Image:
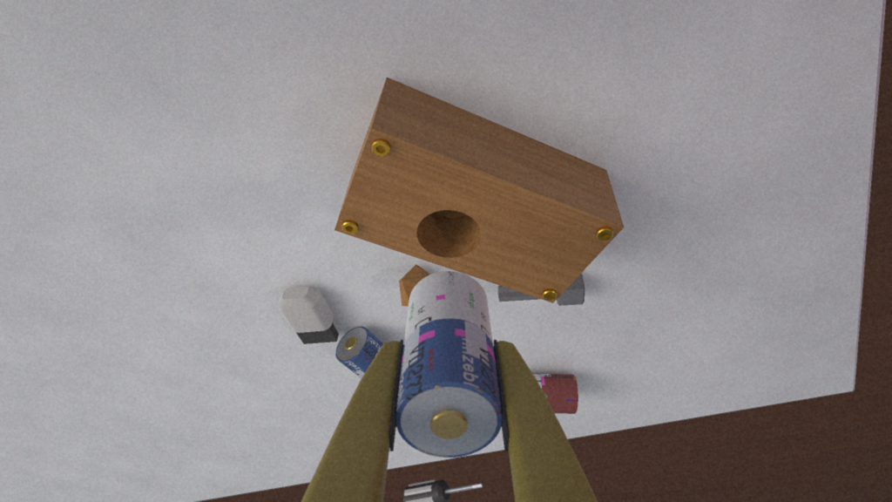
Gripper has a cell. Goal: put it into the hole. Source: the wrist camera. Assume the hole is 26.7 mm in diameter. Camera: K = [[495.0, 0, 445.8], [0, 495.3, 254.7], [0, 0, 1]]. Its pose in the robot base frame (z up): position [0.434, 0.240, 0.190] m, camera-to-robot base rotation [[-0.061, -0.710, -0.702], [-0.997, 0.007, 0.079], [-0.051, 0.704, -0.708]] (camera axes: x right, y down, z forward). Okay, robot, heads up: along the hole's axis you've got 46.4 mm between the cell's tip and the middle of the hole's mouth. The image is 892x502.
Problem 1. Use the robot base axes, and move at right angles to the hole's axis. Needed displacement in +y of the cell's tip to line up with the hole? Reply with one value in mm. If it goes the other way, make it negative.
2.7
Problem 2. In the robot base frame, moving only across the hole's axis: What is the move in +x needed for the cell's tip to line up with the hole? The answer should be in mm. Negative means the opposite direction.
-11.5
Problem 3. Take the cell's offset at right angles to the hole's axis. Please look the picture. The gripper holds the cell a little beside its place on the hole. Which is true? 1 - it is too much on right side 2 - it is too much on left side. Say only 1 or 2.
1
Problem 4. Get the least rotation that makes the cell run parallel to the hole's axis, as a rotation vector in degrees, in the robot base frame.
[-4, -15, 0]
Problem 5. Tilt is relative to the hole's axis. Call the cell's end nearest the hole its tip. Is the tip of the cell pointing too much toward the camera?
No
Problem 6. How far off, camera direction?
11.7 mm too close to the camera.
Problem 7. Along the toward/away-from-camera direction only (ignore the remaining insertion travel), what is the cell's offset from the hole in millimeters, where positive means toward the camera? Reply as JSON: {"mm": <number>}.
{"mm": 11.7}
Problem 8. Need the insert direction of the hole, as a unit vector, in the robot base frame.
[0.00, 0.00, -1.00]
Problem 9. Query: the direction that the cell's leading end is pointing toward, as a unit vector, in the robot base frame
[-0.27, 0.07, -0.96]
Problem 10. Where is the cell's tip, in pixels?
(448, 304)
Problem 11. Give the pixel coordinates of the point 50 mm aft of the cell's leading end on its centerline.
(448, 422)
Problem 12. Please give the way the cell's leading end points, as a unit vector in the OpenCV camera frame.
[0.00, -0.49, 0.87]
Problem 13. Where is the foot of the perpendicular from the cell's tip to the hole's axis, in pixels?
(442, 325)
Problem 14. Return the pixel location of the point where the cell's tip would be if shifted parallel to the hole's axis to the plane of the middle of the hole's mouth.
(453, 213)
